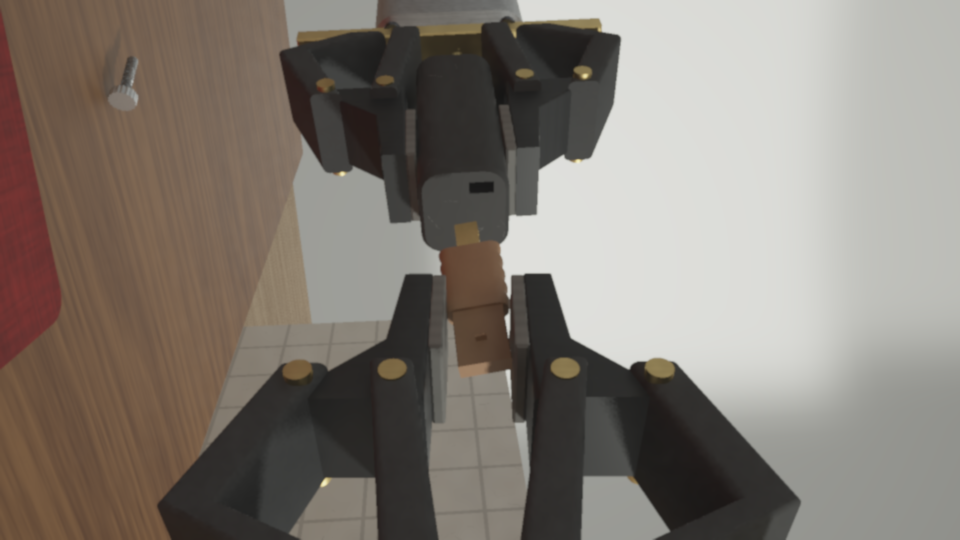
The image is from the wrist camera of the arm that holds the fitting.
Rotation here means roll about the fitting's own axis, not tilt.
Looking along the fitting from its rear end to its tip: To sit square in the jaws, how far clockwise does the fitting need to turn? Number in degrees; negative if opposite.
+7
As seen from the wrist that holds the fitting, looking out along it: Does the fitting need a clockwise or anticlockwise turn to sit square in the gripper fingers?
Clockwise
